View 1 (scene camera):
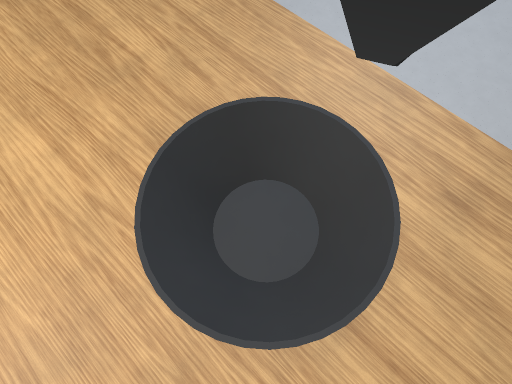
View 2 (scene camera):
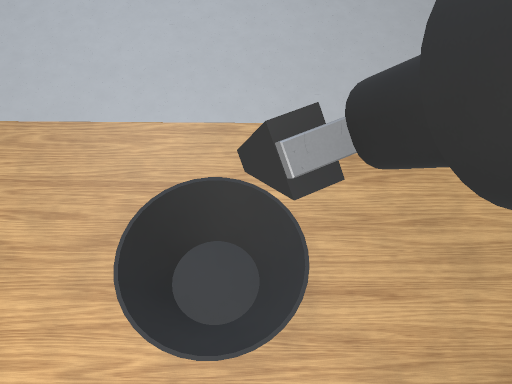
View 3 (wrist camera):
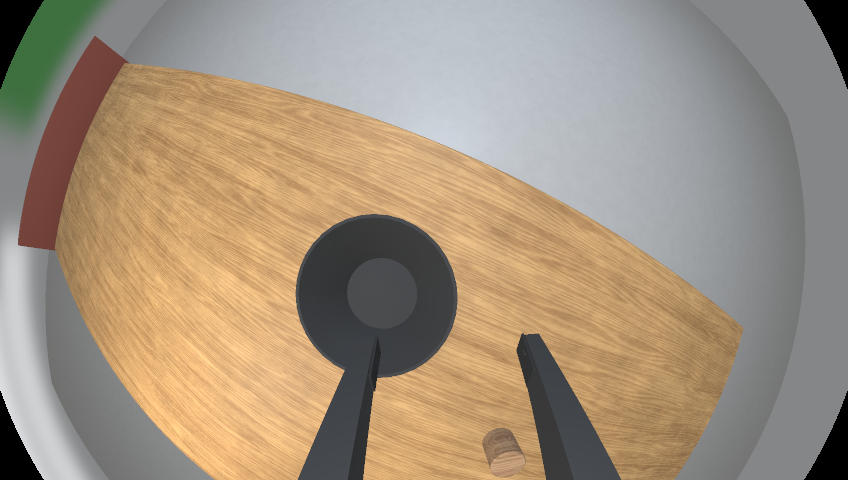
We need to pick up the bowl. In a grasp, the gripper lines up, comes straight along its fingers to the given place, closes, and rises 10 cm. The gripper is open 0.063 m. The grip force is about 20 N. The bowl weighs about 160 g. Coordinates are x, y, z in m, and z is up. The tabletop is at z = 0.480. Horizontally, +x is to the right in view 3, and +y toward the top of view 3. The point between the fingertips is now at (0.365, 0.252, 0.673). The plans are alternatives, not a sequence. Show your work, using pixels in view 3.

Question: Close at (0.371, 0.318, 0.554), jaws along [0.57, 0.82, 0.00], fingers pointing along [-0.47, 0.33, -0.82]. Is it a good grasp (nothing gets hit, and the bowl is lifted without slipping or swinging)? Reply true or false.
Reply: Open fingertips: (425, 263) and (465, 204)
Their height above the table: 0.074 m
Way in: clear.
Between the pads: nothing. They close 0.016 m short of it.
Answer: false

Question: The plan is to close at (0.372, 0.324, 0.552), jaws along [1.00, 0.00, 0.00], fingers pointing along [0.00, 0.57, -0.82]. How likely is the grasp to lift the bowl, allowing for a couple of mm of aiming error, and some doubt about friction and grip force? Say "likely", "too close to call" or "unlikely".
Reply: Open fingertips: (411, 227) and (482, 227)
Their height above the table: 0.072 m
Way in: clear.
Between the pads: nothing. They close 0.013 m short of it.
Answer: unlikely
